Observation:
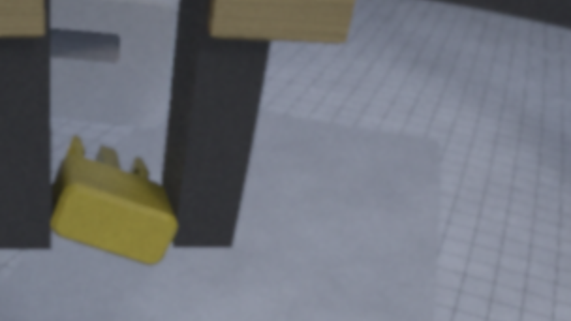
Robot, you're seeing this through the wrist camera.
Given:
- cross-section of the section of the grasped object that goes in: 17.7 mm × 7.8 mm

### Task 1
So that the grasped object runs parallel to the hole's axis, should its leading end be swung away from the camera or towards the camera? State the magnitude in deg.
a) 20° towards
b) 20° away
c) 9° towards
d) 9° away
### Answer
a

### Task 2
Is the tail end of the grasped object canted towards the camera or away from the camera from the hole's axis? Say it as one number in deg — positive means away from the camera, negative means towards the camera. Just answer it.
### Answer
-20

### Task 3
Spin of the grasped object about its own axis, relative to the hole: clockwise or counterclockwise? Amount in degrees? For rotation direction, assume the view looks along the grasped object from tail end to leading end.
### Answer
clockwise, 18°

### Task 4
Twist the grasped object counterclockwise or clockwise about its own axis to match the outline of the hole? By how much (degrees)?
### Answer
counterclockwise, 18°

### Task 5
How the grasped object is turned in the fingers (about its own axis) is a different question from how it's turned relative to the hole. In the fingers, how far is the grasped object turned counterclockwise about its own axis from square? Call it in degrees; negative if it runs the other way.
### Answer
-20

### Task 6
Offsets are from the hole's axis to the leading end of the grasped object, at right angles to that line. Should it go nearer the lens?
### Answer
Yes

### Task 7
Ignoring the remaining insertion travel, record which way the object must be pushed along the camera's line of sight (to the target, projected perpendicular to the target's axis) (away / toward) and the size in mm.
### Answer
Toward, 8.9 mm

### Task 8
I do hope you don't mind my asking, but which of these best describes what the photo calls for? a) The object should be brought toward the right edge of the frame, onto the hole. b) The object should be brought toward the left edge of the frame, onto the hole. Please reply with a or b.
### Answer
b

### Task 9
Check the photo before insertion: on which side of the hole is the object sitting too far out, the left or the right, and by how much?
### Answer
The right, 10.9 mm

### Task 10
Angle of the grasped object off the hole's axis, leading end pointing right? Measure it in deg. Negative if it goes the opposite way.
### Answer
-7

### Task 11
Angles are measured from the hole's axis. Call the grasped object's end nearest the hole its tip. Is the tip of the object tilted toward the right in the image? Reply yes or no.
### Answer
no

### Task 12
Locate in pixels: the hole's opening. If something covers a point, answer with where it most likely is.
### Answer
(81, 45)

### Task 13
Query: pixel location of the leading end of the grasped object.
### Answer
(102, 162)

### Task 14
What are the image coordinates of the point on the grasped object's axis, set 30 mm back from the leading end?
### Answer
(113, 219)

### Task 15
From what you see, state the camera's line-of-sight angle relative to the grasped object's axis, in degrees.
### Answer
20°

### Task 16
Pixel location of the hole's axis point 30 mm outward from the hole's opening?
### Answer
(60, 115)

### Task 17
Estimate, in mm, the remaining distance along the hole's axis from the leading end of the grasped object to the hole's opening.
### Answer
30.6 mm

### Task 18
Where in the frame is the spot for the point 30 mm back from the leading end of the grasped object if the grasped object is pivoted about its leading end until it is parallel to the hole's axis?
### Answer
(80, 259)

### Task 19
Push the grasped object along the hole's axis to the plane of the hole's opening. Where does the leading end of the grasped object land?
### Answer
(118, 87)

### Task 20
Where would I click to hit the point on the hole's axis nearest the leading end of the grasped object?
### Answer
(60, 117)
